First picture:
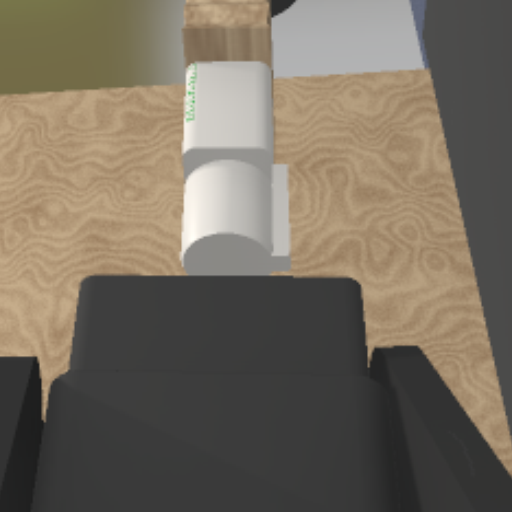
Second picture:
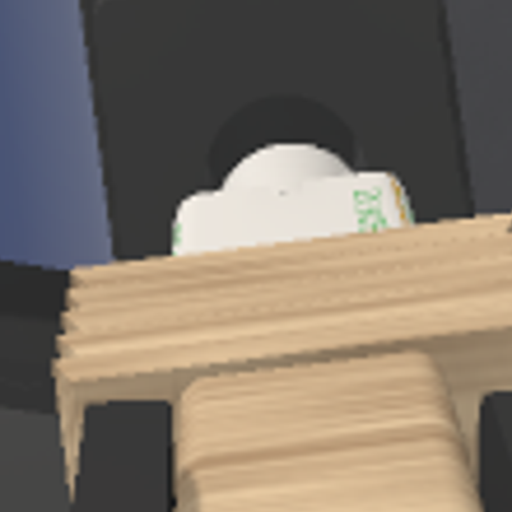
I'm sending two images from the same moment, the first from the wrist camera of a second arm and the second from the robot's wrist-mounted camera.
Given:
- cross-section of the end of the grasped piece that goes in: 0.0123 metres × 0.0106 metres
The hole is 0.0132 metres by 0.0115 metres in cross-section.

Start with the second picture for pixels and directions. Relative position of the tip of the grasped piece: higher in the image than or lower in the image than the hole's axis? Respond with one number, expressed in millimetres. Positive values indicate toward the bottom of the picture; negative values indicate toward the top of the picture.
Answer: 0.2

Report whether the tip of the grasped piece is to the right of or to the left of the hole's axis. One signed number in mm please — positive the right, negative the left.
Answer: 0.1
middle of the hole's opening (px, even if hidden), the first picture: (224, 354)
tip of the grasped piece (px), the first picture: (227, 263)
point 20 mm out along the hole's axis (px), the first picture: (226, 207)
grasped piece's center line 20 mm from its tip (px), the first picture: (230, 134)
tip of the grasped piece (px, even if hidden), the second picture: (293, 221)
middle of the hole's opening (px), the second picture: (285, 176)
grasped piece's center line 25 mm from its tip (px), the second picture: (306, 334)
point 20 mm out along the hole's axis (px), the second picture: (296, 251)
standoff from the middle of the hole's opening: 11.9 mm
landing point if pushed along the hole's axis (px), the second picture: (287, 179)
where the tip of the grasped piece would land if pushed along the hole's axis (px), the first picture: (226, 354)
